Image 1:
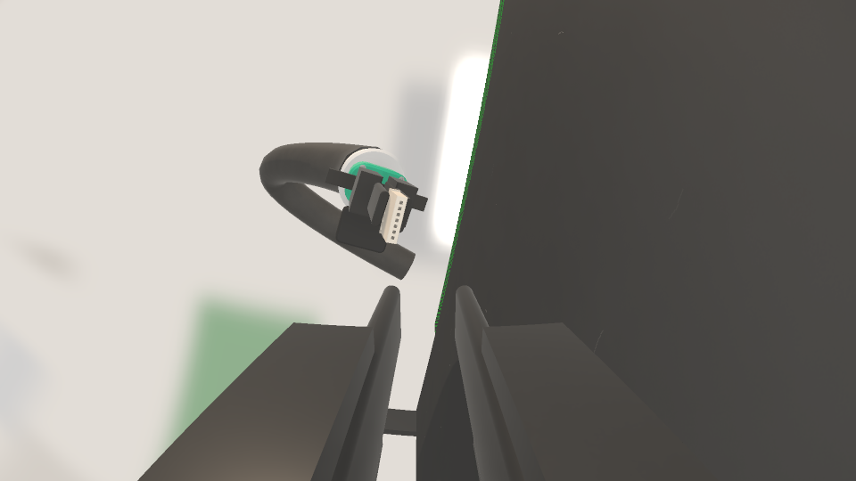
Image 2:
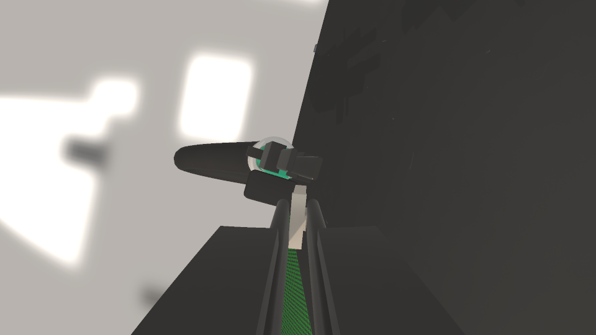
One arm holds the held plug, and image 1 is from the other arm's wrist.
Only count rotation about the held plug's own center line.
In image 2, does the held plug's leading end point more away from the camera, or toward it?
away
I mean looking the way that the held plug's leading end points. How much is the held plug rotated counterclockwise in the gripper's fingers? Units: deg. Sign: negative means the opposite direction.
-5
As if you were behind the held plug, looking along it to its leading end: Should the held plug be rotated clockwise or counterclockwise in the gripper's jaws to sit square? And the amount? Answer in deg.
counterclockwise, 5°
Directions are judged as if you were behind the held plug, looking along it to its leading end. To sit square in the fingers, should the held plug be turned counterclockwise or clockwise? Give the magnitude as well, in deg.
counterclockwise, 5°
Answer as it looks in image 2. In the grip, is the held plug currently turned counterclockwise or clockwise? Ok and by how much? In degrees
clockwise, 5°
